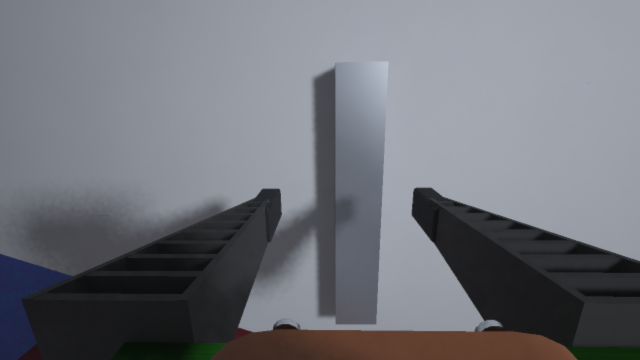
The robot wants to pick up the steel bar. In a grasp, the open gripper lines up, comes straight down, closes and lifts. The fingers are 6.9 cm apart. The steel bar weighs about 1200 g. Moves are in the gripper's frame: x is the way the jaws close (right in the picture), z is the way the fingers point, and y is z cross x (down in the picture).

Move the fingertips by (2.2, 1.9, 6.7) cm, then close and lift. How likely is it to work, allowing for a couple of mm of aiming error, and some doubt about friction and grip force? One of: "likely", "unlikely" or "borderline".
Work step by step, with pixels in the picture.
Open fingertips: (324, 196) and (412, 196)
Their height above the table: 0.8 cm
Way in: clear.
The fingers overlap it by 1.5 cm from their tips.
Width at the pads: 3.3 cm
Once gripped, the pads press on it head-on.
Weight: about 1200 g
Center of mass: (356, 205), 0.6 cm horizontally from the middle of where it's gripped
The pads can hold that.
Answer: likely

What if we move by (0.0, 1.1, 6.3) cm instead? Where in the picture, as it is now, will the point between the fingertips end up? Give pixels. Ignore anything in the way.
(340, 187)

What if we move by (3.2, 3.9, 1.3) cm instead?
(396, 255)

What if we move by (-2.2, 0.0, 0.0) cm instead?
(305, 202)

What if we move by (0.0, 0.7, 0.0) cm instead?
(346, 214)
